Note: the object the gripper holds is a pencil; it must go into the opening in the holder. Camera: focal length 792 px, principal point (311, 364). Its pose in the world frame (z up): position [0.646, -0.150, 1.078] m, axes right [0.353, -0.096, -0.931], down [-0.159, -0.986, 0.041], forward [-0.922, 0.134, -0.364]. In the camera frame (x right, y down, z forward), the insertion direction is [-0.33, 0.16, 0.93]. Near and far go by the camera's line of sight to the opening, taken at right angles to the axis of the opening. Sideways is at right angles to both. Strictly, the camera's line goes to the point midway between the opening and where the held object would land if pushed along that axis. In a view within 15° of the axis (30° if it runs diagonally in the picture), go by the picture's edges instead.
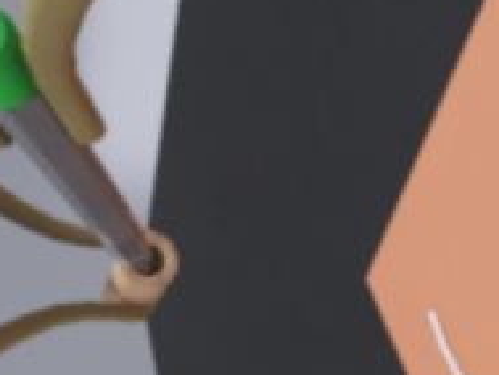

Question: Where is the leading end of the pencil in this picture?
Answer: (148, 271)
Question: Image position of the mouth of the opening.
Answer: (148, 259)
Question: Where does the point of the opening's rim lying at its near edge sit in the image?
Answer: (140, 274)
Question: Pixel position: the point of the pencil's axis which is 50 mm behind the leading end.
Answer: (101, 206)
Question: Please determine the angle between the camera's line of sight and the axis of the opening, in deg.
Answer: 18 degrees
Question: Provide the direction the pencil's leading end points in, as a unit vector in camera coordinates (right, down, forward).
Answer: [-0.01, 0.15, 0.99]
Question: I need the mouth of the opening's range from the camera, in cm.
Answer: 22.5 cm
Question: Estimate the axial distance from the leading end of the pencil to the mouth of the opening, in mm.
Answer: 10 mm
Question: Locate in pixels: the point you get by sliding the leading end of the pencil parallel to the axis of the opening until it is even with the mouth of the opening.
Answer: (143, 281)
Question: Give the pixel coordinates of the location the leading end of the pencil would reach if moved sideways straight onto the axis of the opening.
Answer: (153, 248)
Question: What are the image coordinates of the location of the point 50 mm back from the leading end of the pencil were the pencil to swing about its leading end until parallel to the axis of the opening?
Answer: (183, 206)
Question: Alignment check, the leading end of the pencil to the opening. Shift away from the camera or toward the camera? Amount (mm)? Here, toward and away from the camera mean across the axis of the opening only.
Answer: away, 6 mm
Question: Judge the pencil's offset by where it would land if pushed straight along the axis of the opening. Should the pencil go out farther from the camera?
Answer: Yes
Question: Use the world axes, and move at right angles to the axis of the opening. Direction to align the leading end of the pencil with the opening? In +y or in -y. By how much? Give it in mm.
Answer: +y, 6 mm
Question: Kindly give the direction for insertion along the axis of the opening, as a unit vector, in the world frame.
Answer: [-1.00, 0.00, -0.02]
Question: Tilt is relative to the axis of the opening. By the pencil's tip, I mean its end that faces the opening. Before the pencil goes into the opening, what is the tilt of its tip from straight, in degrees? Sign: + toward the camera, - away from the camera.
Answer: -9°
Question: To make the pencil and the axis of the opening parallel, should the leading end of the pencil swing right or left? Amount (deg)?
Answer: left, 17 degrees
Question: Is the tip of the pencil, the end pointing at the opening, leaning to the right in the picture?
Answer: Yes
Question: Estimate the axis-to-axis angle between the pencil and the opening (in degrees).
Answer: 19 degrees
